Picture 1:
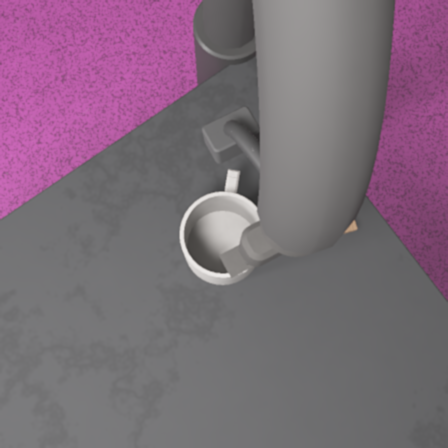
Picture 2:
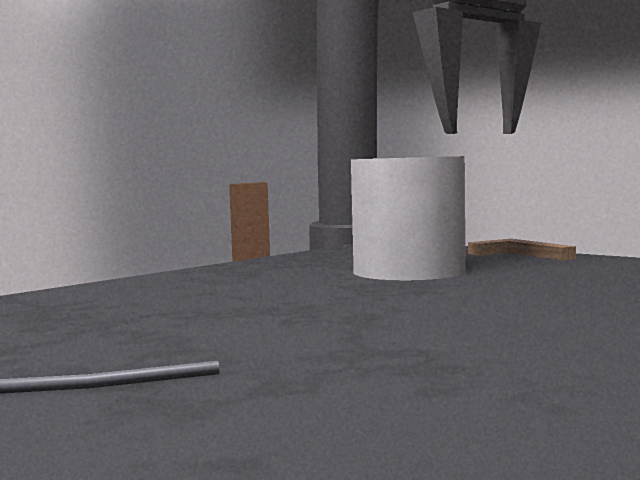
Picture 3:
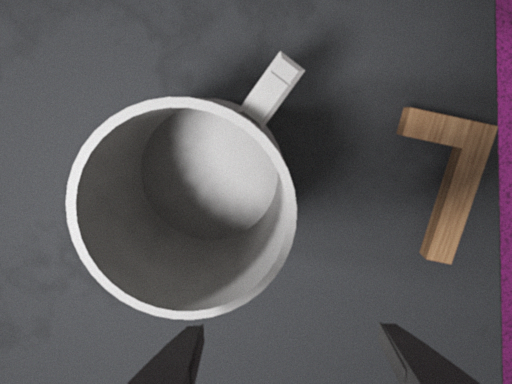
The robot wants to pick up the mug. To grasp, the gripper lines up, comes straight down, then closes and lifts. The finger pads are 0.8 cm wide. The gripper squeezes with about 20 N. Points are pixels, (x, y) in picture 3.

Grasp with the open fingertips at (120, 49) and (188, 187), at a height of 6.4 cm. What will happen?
It's held firmly, and lifts cleanly.
